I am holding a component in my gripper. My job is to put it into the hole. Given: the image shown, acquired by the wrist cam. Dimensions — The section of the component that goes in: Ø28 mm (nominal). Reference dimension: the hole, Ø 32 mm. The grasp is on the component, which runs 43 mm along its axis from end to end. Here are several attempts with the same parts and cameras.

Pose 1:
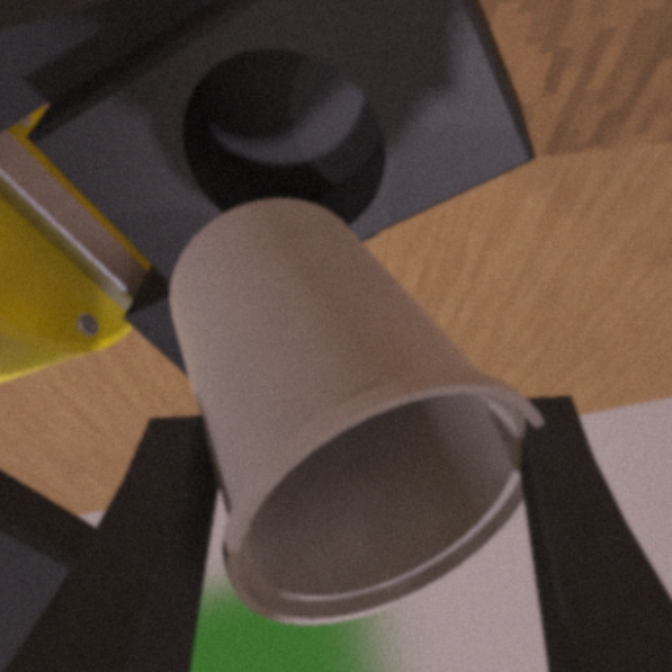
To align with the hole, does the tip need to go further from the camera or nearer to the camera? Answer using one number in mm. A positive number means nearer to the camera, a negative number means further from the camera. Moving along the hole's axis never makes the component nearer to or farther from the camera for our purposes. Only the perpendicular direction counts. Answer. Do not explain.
6.1
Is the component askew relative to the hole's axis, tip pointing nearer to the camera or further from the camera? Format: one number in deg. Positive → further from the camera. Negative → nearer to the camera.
8
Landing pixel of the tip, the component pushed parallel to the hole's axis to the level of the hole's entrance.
[289, 191]
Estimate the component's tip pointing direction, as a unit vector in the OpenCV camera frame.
[-0.44, -0.67, 0.60]

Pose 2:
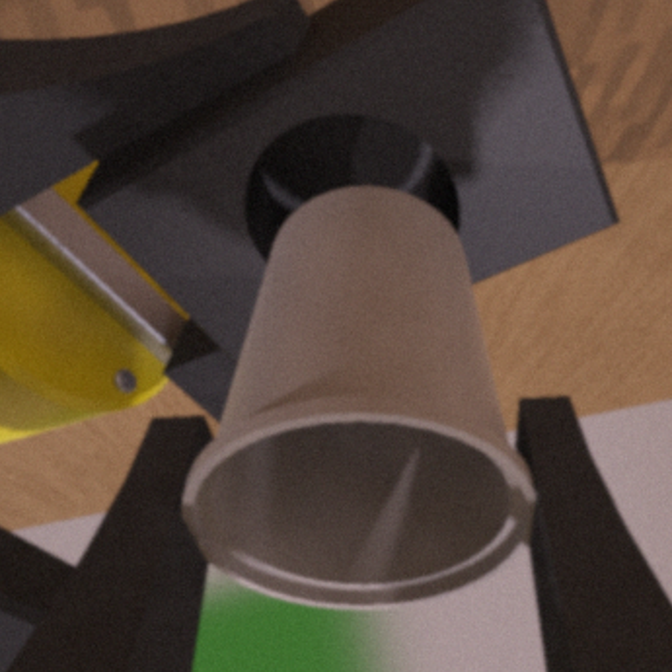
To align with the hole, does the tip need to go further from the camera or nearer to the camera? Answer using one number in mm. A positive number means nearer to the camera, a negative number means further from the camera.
3.1
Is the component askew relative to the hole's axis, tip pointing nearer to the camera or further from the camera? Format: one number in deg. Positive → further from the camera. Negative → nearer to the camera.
0
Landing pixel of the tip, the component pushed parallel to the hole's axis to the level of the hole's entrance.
[370, 239]
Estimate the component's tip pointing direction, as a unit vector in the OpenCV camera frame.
[-0.04, -0.76, 0.65]

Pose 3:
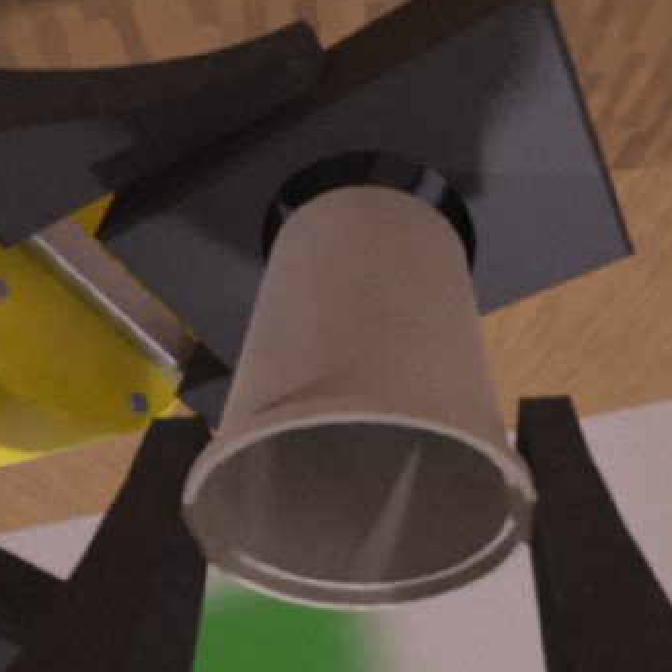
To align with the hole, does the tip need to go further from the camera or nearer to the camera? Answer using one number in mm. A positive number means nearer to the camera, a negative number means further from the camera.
0.0
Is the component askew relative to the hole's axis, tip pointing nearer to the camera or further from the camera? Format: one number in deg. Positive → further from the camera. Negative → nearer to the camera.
0
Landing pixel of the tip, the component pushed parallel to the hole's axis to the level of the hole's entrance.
[370, 252]
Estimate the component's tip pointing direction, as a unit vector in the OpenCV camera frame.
[-0.04, -0.76, 0.65]

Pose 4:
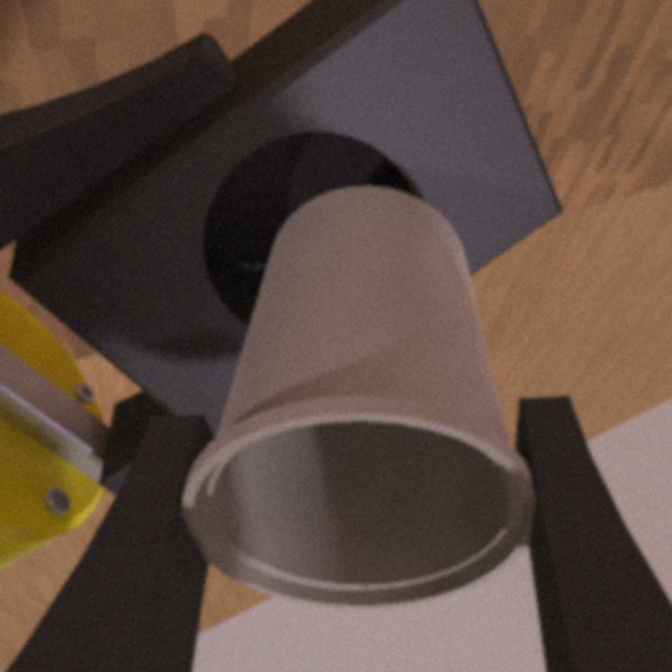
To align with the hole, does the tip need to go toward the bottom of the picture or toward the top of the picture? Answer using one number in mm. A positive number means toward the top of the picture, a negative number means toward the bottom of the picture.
3.0
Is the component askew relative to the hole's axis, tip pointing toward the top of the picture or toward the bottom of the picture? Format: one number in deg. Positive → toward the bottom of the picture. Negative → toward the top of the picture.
-10
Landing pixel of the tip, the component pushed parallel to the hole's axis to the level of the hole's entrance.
[360, 260]
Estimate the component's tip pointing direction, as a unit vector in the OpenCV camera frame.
[-0.04, -0.76, 0.65]

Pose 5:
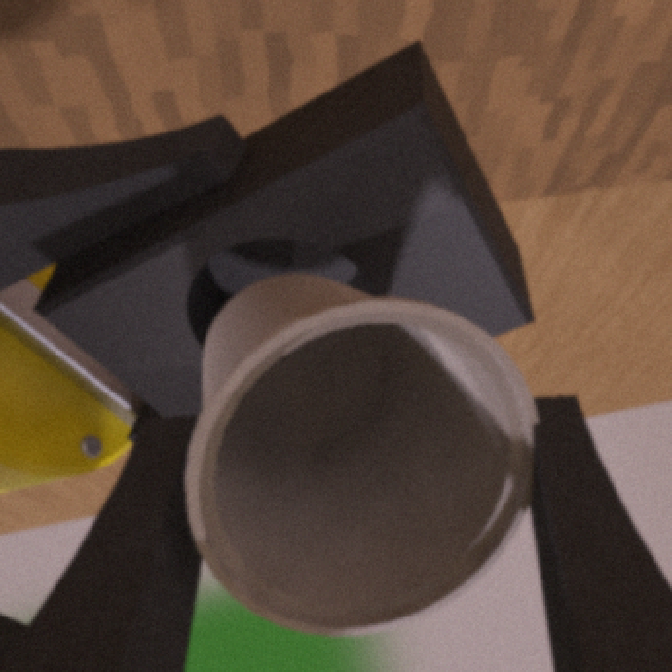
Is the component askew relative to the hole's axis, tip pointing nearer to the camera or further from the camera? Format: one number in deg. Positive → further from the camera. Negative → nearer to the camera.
30
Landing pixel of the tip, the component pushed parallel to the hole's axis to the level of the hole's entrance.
[303, 323]
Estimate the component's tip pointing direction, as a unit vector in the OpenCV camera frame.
[-0.35, -0.35, 0.87]

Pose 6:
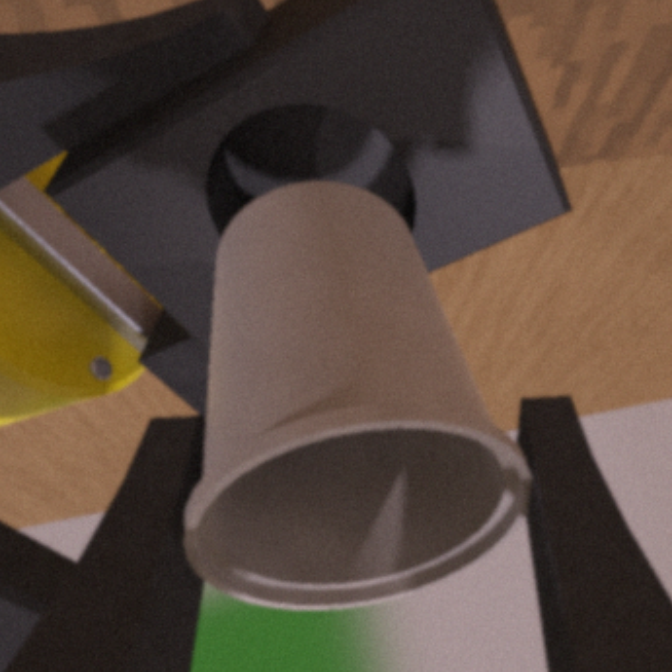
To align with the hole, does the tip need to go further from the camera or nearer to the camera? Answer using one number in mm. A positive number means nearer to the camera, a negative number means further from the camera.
0.9
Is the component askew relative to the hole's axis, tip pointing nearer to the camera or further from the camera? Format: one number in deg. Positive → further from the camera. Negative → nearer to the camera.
-1
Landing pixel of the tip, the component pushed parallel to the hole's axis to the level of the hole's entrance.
[324, 215]
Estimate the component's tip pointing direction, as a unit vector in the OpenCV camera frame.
[-0.21, -0.77, 0.60]

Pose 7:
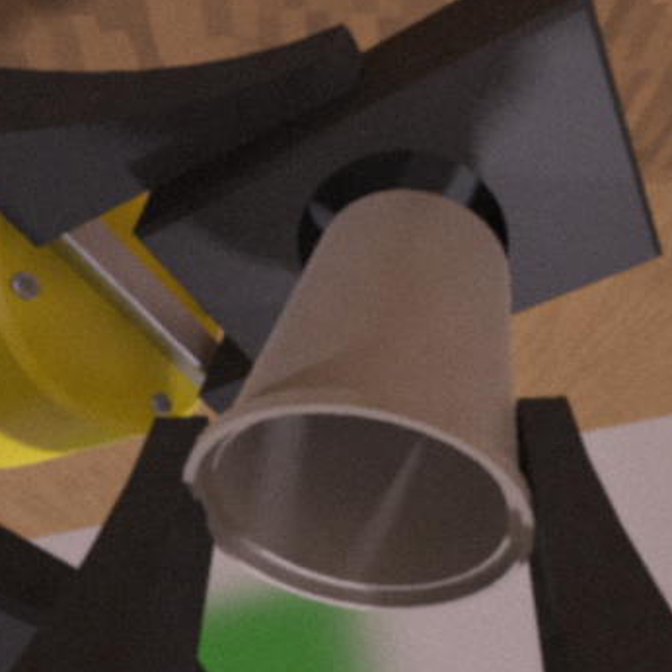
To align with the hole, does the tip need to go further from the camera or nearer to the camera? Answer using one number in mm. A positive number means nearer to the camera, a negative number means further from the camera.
0.0
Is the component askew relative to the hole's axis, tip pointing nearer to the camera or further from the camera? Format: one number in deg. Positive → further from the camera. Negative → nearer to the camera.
0
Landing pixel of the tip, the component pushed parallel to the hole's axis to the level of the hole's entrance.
[410, 251]
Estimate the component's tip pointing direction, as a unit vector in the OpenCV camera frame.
[0.12, -0.73, 0.67]
